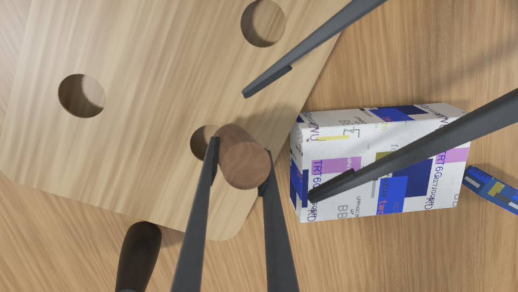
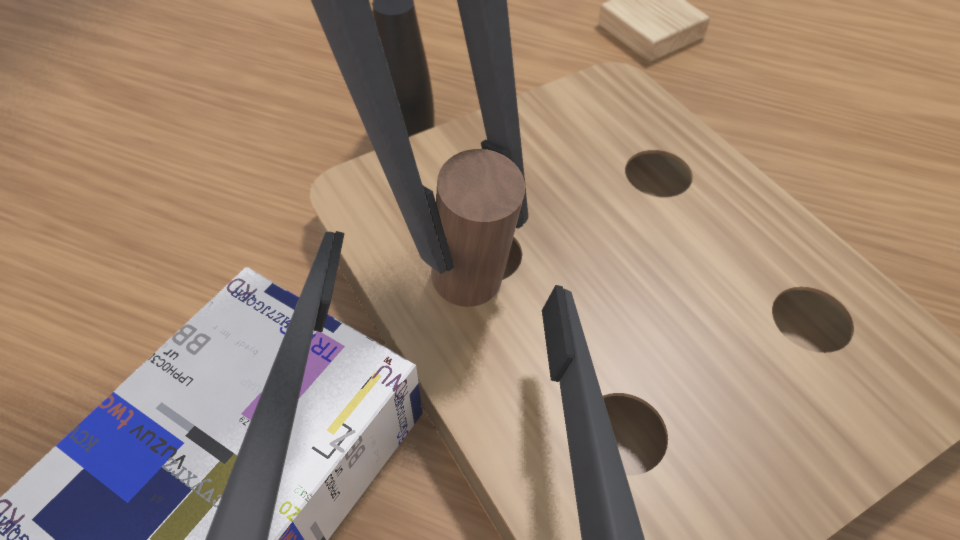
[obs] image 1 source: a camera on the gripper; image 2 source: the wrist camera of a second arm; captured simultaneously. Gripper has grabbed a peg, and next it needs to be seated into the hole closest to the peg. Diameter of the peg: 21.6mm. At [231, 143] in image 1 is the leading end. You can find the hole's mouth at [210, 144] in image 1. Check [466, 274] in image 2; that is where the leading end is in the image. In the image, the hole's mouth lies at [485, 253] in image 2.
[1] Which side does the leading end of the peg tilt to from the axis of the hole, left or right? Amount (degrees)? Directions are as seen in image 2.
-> Left, 5°

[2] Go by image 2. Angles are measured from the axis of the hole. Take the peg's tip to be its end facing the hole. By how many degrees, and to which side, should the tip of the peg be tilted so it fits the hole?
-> 5° to the right

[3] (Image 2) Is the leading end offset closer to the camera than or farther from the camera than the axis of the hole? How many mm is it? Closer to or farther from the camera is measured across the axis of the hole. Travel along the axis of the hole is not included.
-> Closer, 9.8 mm

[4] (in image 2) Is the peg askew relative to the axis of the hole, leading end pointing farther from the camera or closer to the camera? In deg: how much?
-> Farther, 9°

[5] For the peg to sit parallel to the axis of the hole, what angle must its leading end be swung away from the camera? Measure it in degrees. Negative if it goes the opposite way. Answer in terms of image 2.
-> -9
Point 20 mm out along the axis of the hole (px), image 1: [211, 158]
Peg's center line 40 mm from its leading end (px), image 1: [243, 161]
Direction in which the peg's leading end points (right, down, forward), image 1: [-0.21, -0.22, 0.95]
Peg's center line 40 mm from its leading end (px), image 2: [478, 200]
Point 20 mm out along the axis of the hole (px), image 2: [486, 210]
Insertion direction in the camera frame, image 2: [0.00, 0.61, 0.79]
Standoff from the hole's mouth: 2.1 mm
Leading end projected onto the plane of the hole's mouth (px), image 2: [466, 278]
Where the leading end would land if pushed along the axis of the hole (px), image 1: [230, 141]
